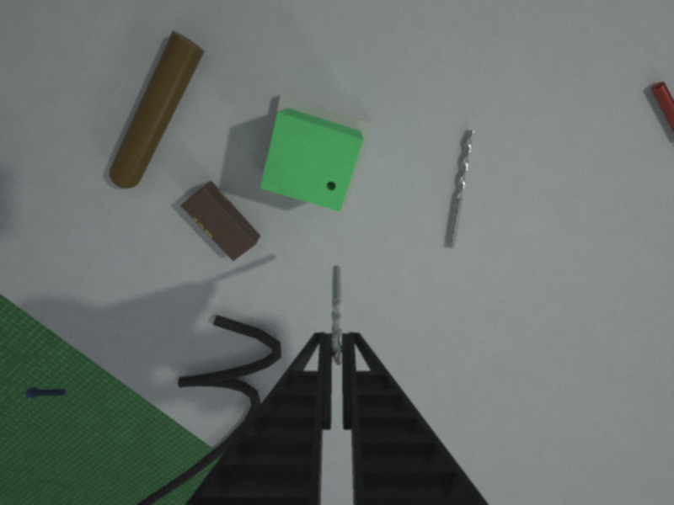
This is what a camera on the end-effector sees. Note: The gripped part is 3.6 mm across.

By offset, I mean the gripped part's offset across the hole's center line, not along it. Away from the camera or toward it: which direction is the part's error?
Away from the camera.

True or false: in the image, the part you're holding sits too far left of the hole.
False

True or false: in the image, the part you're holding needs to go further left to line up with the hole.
True
